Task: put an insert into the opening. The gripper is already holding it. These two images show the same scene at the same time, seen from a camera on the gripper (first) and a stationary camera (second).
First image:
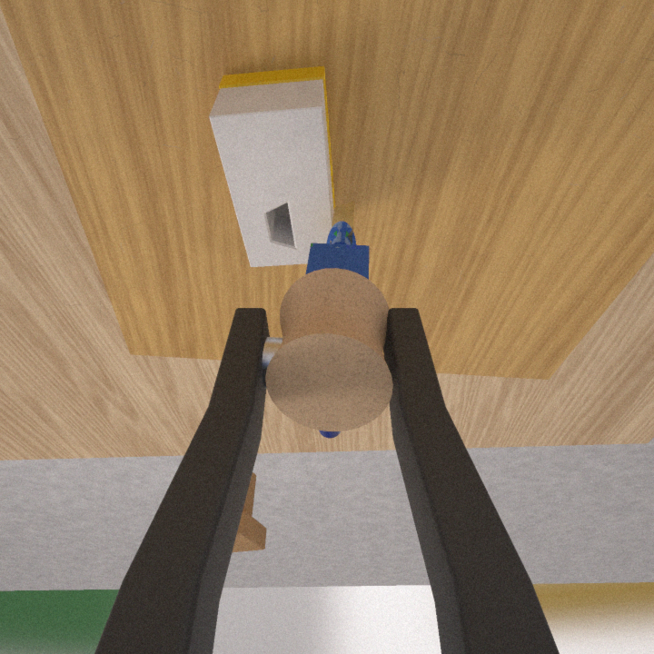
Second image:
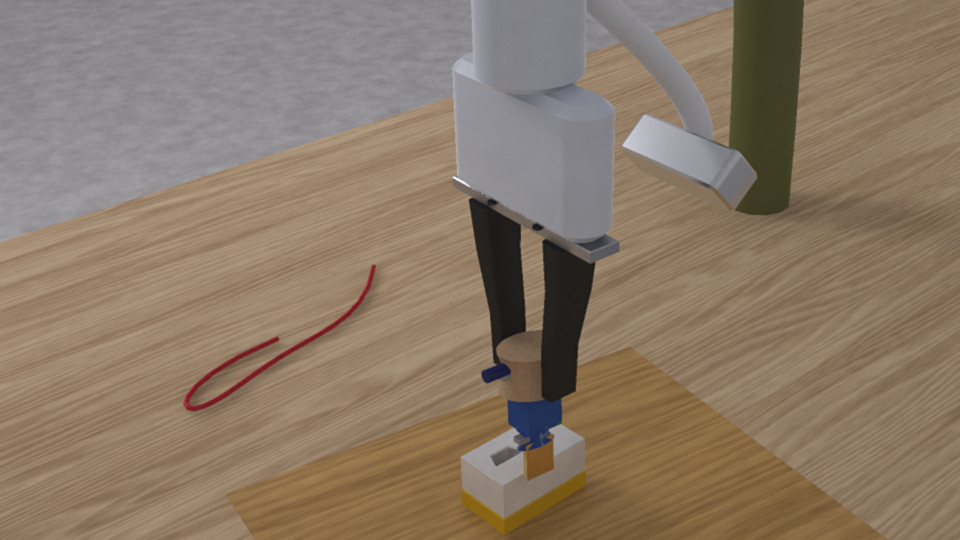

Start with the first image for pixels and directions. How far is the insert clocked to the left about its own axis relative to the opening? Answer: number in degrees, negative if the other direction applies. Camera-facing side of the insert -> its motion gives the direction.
-5

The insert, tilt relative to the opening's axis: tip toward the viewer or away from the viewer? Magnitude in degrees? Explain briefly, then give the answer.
Tip at (343, 220)
50 mm back along its center line: (334, 319)
If it were straight, that would be at (348, 325)
The difference has a component of 4.7 px toward the viewer
At about 2.41 px/mm, that's 4.7 / 2.41 = 2.0 mm
Its back end leans asin(2.0 / 50) = 2° that way, so its tip points away from the viewer
=> 2° away

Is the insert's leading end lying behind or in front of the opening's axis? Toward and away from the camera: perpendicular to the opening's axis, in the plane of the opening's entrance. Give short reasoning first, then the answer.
The first image: tip at (343, 220), opening at (280, 227)
The second image: tip at (536, 472), opening at (504, 454)
Let g be the gap along the axis, d the offset away from the first image's camera, and s the offset to the right in the first image
s ≈ 22.9 mm
In the first image it looks -5.4 mm out along the axis: 0.59 g + 0.8 d - 0.09 s = -5.4
In the second image it looks -9.6 mm out along the axis: 0.8 g - 0.33 d - 0.51 s = -9.6
Solving: g = 0.7 mm, d = -4.7 mm
=> in front
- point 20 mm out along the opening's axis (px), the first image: (275, 263)
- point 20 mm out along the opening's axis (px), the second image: (503, 423)
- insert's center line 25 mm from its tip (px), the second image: (535, 430)
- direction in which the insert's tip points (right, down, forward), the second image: [0.04, 0.91, 0.40]
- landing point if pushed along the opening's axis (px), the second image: (536, 473)
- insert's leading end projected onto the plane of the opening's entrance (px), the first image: (343, 219)

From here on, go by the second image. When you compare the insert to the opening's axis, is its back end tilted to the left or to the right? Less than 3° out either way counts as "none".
none

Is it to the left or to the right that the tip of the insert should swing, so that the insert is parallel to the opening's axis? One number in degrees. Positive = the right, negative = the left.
-1

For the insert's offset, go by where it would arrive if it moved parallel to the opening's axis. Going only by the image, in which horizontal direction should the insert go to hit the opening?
Leftward
